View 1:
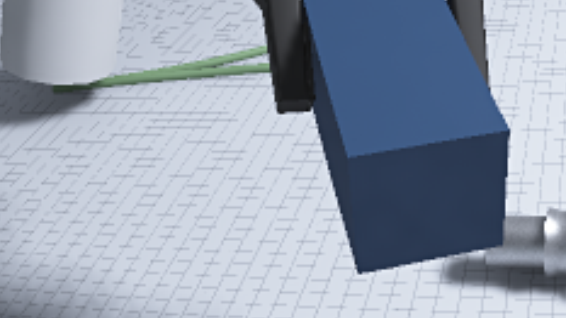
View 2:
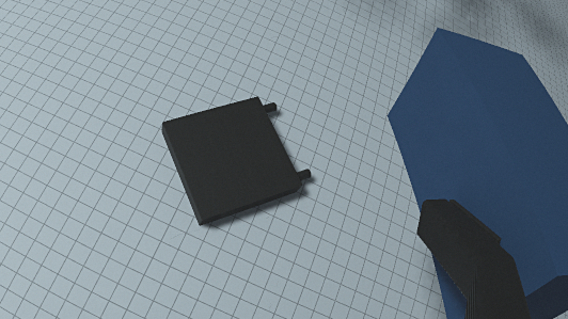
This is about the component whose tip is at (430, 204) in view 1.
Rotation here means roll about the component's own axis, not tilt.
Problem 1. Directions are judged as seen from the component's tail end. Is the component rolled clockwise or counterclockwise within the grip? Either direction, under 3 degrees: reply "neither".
clockwise

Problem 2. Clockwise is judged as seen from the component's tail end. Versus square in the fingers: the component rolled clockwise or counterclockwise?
clockwise
